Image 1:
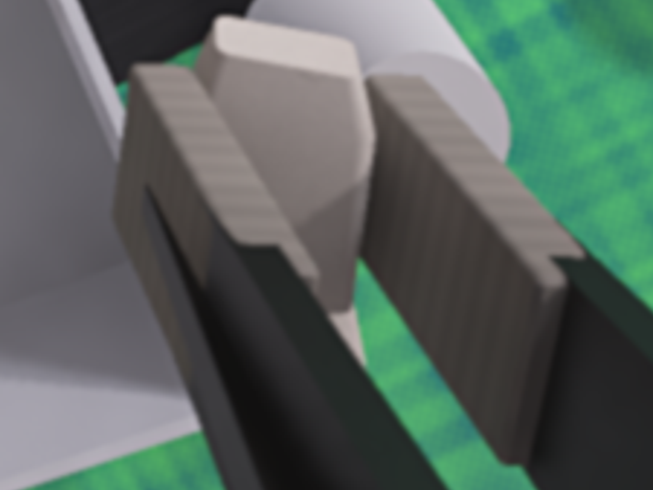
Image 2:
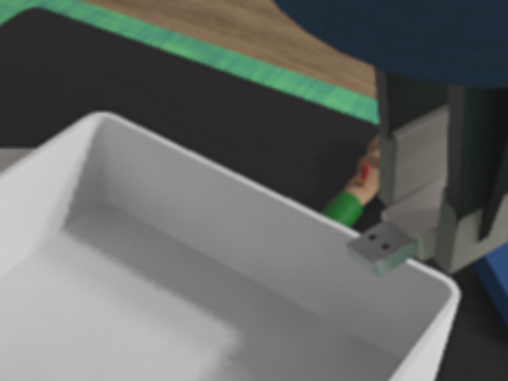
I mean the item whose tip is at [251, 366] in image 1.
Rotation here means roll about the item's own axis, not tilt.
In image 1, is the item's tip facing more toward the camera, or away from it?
Away

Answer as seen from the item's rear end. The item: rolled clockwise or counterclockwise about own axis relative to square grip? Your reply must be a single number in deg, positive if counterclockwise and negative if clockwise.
-21
